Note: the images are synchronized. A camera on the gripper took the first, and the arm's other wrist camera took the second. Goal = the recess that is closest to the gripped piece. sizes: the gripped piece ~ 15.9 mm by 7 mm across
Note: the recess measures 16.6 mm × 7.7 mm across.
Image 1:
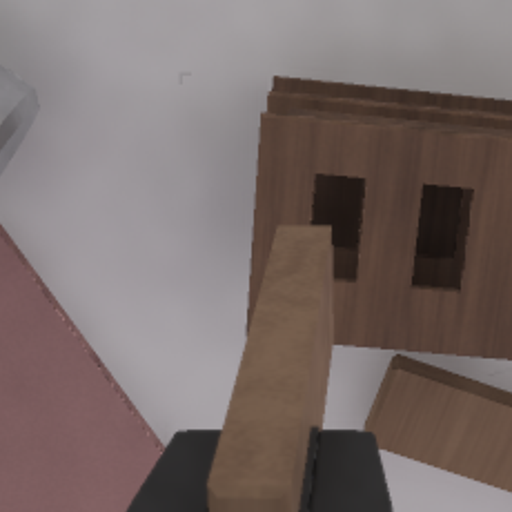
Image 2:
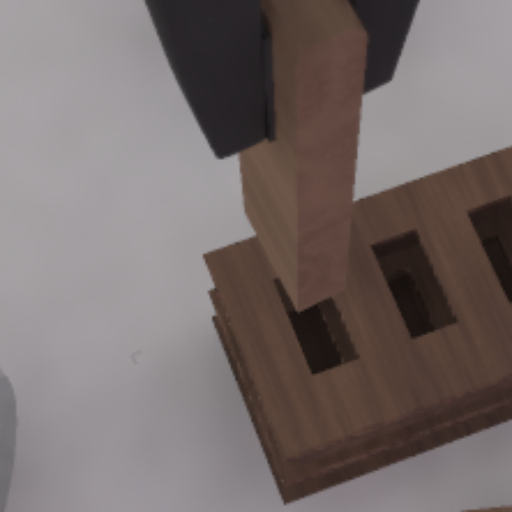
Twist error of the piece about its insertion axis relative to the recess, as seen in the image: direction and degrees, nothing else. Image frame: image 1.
counterclockwise 6°

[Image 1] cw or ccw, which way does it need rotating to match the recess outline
cw

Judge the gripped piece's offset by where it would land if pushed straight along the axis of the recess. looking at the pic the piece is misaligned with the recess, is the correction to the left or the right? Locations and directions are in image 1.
to the right

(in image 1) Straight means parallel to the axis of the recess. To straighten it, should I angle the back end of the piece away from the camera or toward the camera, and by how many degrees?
Toward the camera, 2 degrees

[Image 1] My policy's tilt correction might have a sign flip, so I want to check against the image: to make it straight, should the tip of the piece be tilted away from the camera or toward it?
The tip should be tilted away from the camera.

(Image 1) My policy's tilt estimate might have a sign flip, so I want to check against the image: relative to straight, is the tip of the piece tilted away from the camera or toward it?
The tip is tilted toward the camera.

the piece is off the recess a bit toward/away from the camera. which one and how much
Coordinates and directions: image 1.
toward, 0.7 mm

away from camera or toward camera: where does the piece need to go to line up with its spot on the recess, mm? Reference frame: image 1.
away from camera, 0.7 mm

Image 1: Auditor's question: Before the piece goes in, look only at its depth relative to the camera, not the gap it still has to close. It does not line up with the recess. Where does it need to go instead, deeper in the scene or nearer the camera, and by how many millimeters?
Deeper in the scene, 0.7 mm
